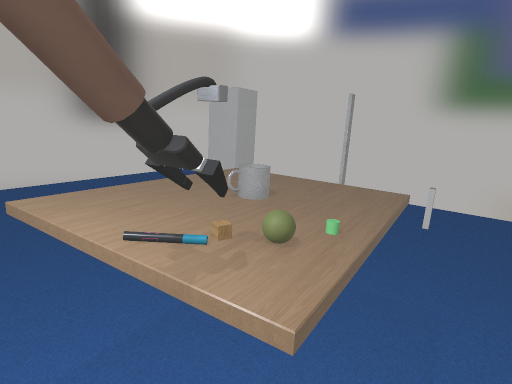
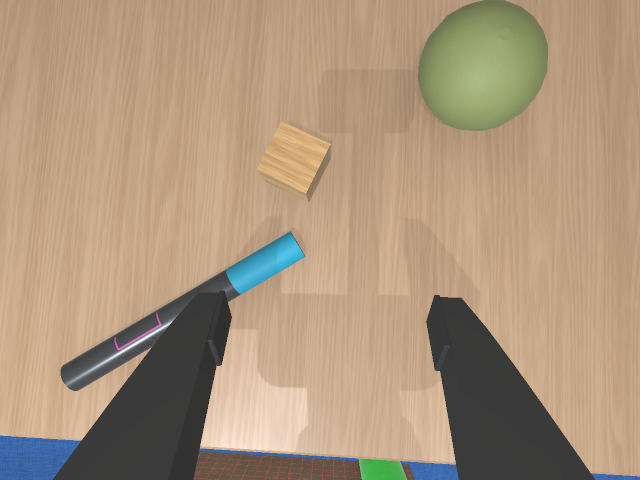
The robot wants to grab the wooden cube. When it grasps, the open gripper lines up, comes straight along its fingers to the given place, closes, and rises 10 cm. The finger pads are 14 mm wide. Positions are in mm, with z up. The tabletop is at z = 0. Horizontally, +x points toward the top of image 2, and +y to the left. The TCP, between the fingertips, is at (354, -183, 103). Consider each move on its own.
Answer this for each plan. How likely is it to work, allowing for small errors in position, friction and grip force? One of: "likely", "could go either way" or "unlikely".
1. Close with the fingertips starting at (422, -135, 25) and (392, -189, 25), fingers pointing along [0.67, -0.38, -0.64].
could go either way
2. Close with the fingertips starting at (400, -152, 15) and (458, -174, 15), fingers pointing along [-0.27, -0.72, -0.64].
likely
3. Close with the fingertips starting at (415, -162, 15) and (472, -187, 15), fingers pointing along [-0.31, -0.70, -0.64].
unlikely
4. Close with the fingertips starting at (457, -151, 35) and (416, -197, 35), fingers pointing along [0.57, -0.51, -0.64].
unlikely
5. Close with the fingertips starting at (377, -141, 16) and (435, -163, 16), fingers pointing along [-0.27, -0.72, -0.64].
unlikely
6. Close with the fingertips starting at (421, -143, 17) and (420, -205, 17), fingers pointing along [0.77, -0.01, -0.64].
likely
